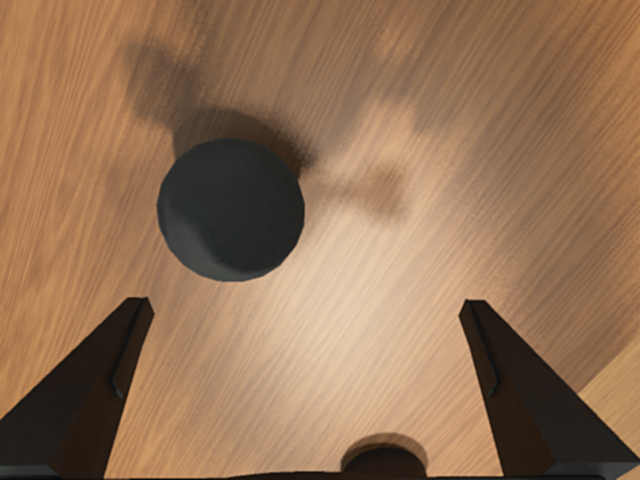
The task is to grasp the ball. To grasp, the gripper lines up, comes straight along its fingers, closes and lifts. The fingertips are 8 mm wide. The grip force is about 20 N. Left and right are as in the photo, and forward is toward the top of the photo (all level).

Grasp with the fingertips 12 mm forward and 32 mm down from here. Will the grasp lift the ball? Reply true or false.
false
